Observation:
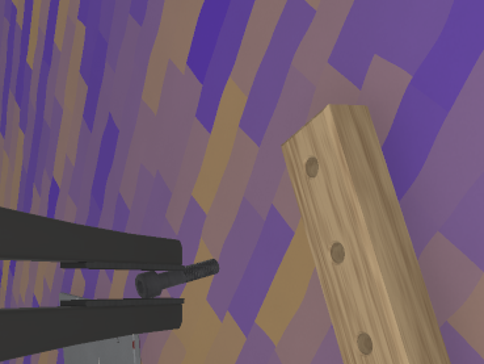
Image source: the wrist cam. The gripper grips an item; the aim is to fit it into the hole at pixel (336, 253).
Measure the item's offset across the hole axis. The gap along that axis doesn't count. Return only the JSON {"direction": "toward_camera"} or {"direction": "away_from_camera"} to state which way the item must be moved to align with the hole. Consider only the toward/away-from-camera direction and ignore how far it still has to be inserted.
{"direction": "toward_camera"}
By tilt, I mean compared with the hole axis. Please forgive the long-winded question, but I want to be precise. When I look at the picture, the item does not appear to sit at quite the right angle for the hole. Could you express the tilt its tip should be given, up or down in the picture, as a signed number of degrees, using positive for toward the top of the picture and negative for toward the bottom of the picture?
-8.4°
